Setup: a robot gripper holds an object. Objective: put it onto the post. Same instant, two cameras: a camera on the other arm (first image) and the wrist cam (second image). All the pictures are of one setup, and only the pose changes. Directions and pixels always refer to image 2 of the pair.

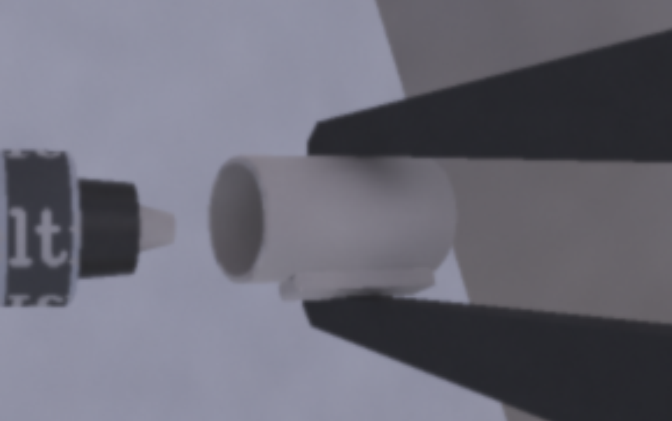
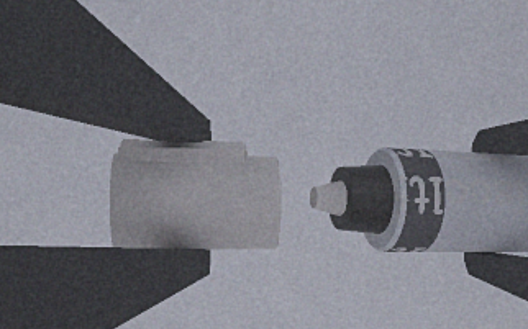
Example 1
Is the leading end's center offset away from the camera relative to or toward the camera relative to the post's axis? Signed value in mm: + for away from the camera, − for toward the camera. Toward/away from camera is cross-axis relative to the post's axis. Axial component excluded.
-2.4
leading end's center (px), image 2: [276, 202]
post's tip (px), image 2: [313, 197]
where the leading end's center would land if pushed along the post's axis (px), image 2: [317, 203]

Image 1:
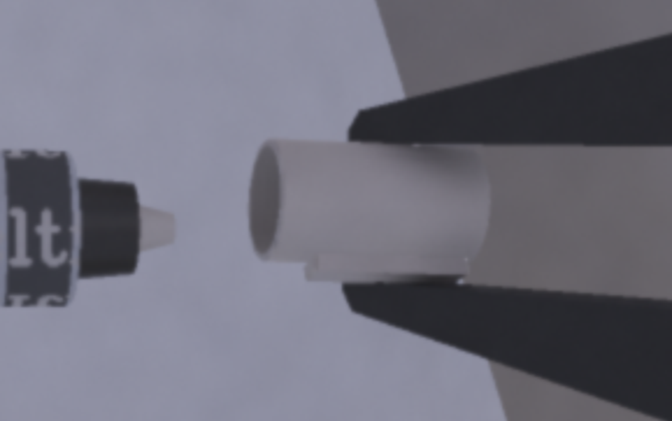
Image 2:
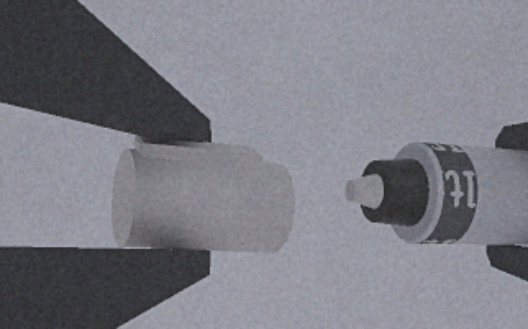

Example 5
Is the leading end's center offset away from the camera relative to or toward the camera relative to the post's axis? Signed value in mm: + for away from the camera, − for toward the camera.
3.9
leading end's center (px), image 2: [276, 208]
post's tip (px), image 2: [350, 190]
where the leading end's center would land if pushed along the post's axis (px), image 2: [340, 210]
